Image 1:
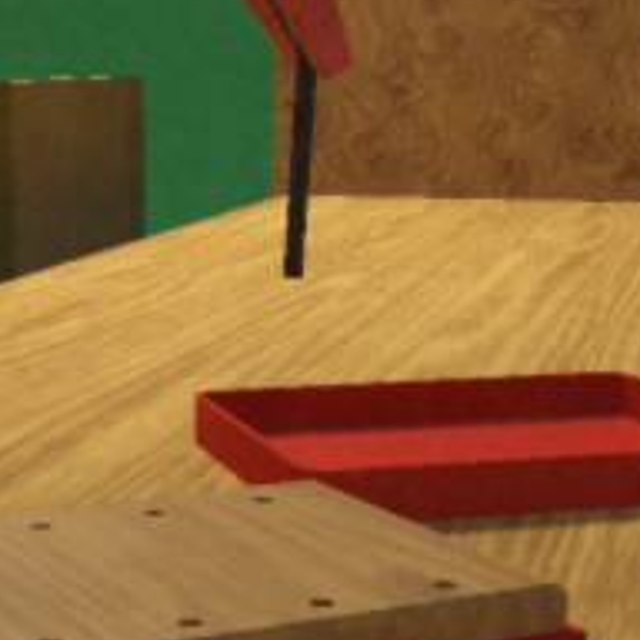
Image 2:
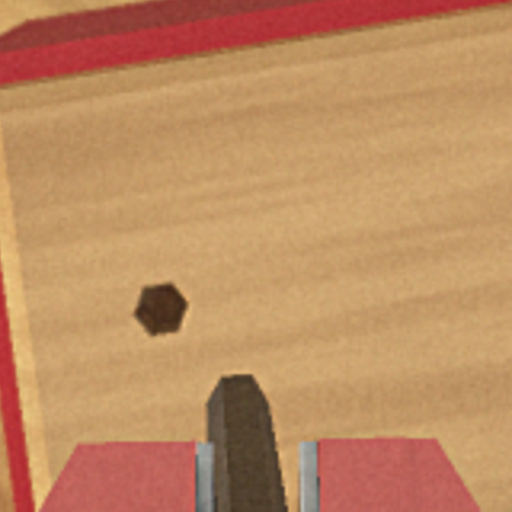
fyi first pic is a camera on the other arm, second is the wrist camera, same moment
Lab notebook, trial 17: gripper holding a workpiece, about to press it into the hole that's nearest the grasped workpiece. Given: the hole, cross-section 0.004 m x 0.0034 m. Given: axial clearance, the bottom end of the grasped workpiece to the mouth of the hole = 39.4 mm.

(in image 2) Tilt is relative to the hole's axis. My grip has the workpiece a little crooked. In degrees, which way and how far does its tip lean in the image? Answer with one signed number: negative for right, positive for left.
2°
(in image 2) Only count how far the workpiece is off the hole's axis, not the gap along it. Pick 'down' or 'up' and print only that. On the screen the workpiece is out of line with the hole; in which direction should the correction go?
down
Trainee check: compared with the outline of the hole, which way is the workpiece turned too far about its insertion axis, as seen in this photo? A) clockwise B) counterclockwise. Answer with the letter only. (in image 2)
A
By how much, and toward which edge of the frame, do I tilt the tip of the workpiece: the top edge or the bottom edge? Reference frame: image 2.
2° toward the top edge
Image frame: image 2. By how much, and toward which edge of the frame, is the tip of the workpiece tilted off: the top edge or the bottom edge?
2° toward the bottom edge
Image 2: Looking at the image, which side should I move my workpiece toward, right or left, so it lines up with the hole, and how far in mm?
Left, 5.6 mm
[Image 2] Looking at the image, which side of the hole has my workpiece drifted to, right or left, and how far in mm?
Right, 5.6 mm
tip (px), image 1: (292, 278)
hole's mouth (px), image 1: (262, 499)
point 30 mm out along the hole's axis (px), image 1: (266, 330)
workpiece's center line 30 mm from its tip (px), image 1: (305, 87)
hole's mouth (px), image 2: (162, 309)
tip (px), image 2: (237, 402)
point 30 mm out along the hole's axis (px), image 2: (141, 410)
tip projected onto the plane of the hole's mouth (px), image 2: (240, 273)
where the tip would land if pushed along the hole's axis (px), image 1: (286, 506)
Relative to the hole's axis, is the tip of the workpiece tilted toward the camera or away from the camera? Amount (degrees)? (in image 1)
away, 1°
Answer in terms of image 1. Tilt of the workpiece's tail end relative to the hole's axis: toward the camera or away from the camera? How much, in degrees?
toward, 1°
